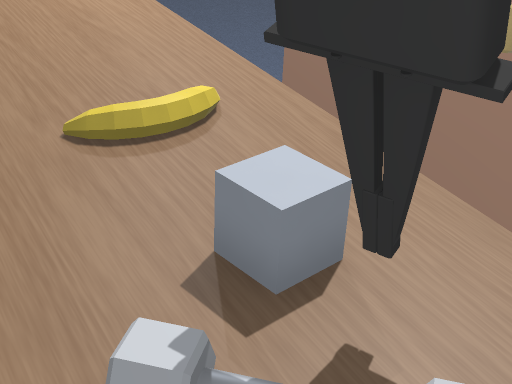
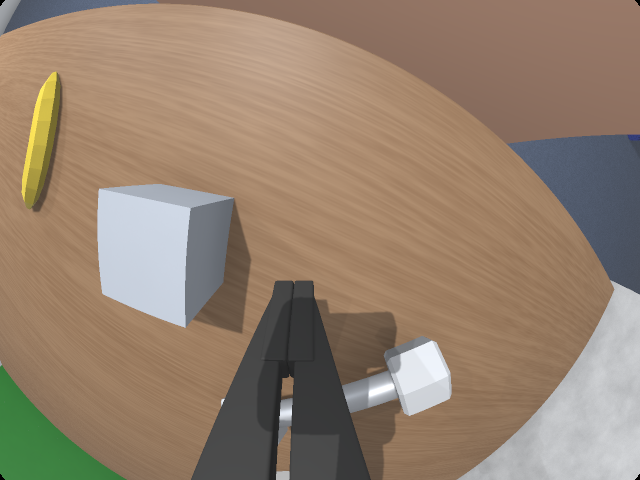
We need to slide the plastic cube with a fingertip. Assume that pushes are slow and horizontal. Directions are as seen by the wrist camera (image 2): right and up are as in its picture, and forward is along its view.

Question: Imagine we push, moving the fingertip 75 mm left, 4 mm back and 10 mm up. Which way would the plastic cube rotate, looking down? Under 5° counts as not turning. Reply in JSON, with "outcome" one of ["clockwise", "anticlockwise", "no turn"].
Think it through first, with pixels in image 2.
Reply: The push goes from (294, 290) to (155, 265).
In image 2, it goes mostly left.
The center of mass is at (166, 243). Projected to the push's height, it's at (148, 252).
The push's line passes below the center of mass.
Pushing left, below the center of mass, turns it clockwise.
Answer: {"outcome": "clockwise"}
